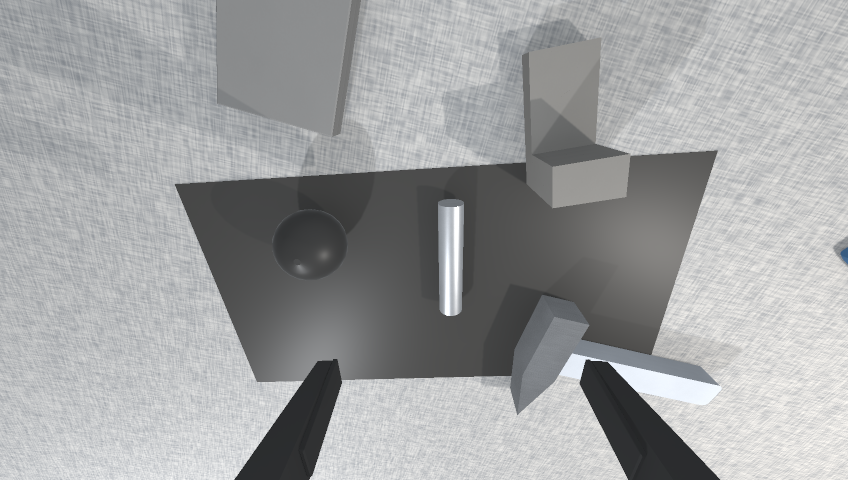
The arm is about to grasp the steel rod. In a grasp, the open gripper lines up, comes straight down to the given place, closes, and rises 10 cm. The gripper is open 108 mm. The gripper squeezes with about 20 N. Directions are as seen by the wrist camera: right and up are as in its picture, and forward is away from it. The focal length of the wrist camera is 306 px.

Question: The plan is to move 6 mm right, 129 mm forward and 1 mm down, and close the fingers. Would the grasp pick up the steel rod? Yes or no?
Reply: Yes

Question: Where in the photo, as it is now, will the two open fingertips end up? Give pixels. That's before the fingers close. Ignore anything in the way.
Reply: (386, 308) and (511, 308)
